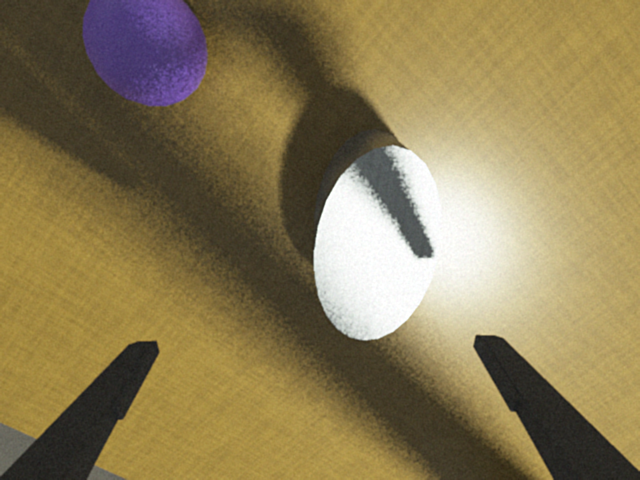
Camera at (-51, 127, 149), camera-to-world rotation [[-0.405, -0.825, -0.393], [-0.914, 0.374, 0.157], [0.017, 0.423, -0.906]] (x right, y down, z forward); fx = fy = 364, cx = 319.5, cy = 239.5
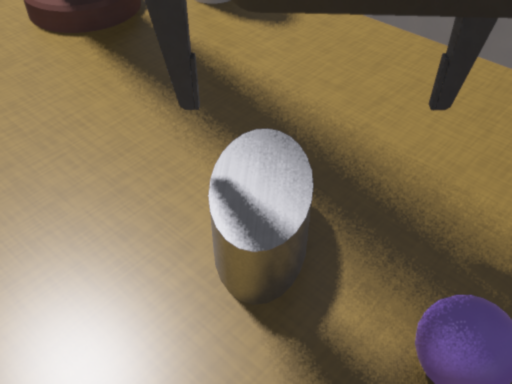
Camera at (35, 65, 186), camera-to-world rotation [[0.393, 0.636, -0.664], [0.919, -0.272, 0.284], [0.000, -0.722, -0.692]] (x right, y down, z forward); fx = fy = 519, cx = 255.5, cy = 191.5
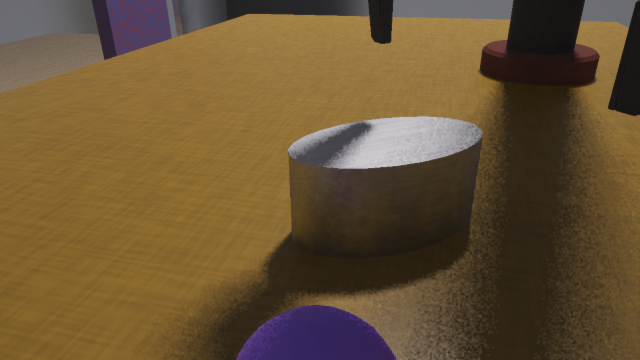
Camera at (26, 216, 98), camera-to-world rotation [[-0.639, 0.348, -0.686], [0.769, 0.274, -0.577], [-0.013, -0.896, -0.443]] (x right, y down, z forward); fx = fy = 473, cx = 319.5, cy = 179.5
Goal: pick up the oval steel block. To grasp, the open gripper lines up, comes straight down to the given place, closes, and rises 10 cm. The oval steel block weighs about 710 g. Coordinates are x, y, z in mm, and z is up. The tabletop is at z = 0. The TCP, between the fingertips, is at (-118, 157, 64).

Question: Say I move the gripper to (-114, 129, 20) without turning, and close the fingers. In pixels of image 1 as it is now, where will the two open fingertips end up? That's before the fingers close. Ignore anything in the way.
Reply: (255, 237) and (495, 233)

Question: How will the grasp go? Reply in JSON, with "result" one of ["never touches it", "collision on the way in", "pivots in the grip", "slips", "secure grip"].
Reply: {"result": "secure grip"}
